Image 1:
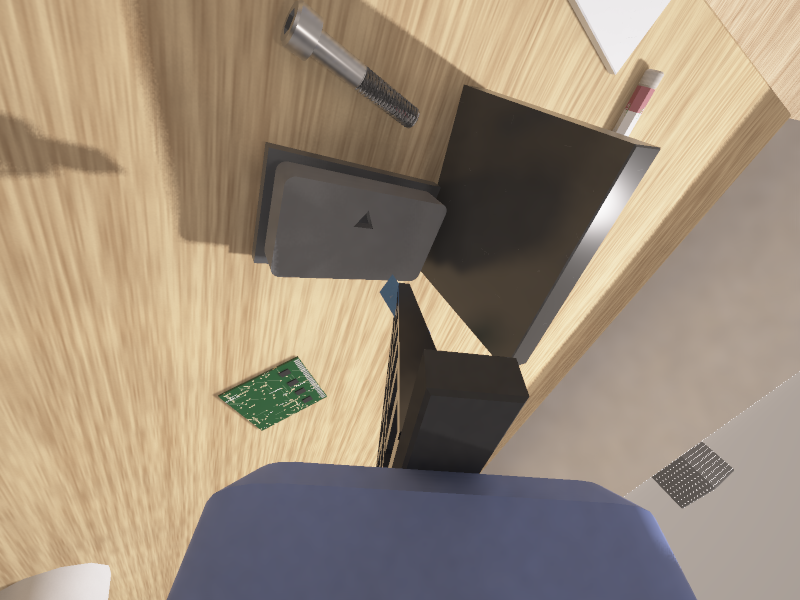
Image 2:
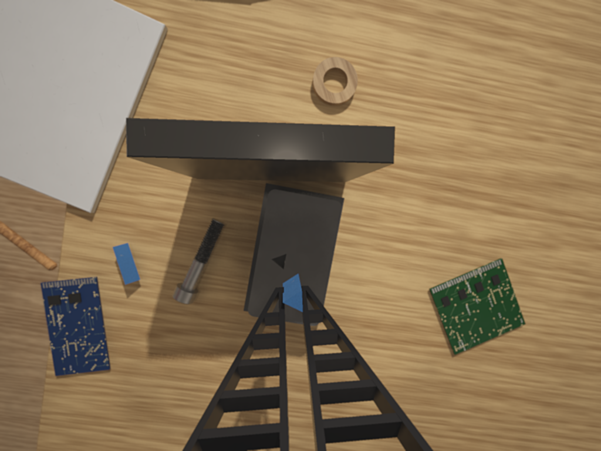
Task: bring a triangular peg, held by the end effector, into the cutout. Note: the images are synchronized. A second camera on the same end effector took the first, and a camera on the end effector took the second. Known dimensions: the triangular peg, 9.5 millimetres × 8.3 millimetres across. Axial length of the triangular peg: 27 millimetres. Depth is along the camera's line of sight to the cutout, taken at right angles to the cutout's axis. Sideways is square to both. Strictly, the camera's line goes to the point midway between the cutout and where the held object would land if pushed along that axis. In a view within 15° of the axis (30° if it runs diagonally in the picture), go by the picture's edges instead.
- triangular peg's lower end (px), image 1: (390, 285)
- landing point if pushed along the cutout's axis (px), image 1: (356, 235)
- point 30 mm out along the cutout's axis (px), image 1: (391, 255)
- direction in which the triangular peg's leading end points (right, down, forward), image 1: [-0.40, -0.62, 0.67]
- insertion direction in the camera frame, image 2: [-0.06, -0.07, 1.00]
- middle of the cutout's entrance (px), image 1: (365, 222)
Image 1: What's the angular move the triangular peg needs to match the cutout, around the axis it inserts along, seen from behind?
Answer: 13 degrees clockwise
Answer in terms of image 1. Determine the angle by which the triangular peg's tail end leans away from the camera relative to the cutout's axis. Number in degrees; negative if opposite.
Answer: -1
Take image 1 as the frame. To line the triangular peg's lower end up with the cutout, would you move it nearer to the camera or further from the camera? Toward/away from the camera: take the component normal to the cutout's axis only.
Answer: nearer
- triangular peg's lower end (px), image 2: (293, 282)
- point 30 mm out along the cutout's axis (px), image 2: (279, 270)
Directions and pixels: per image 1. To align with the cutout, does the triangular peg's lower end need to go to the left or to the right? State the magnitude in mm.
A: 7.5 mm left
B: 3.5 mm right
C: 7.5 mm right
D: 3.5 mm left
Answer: C
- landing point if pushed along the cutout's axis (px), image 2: (291, 266)
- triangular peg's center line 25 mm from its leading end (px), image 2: (295, 299)
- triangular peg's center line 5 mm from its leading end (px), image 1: (395, 292)
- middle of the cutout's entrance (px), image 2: (280, 260)
